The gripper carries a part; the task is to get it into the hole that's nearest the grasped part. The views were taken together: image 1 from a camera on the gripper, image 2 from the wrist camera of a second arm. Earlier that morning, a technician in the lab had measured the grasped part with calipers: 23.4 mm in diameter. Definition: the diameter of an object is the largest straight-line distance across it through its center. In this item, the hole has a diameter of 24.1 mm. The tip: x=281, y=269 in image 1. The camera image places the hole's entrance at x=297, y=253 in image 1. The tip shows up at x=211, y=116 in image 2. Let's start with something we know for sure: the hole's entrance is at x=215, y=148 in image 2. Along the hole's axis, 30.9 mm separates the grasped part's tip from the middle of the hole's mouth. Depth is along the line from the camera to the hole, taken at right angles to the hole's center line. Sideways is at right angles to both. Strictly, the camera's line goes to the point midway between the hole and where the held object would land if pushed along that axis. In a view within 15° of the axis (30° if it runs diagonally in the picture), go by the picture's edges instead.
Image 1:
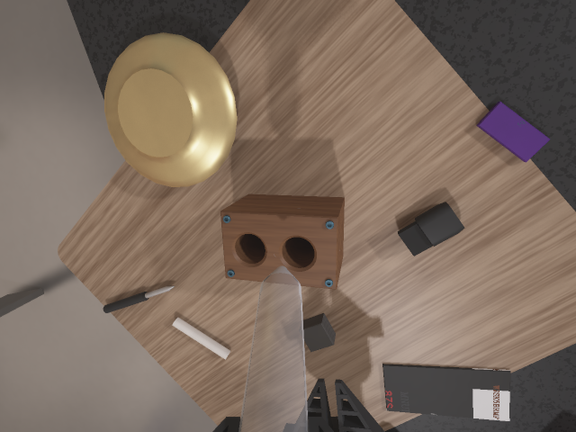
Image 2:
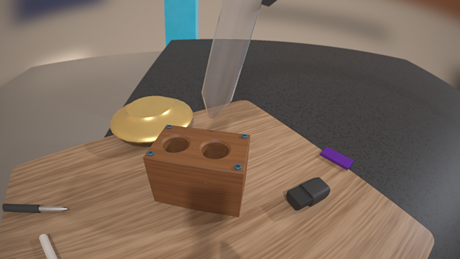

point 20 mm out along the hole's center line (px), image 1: x=290, y=265
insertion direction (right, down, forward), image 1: [0.23, -0.26, 0.94]
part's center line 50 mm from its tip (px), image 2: x=225, y=61
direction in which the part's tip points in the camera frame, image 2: [-0.24, 0.73, 0.65]
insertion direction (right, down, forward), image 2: [-0.03, 0.84, 0.54]
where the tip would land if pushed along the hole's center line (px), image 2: x=211, y=146
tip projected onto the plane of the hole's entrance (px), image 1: x=292, y=250
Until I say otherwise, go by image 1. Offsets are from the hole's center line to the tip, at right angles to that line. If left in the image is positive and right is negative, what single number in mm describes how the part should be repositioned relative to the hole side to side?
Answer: -3.9 mm
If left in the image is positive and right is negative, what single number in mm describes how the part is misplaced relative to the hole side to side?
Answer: +3.9 mm
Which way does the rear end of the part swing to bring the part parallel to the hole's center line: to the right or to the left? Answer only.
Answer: left
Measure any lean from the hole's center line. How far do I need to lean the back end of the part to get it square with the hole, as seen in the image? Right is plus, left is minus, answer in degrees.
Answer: -15°
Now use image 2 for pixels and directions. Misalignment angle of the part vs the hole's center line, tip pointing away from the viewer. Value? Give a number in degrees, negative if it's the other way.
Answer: 10
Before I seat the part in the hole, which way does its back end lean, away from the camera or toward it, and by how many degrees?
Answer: Toward the camera, by 10 degrees.
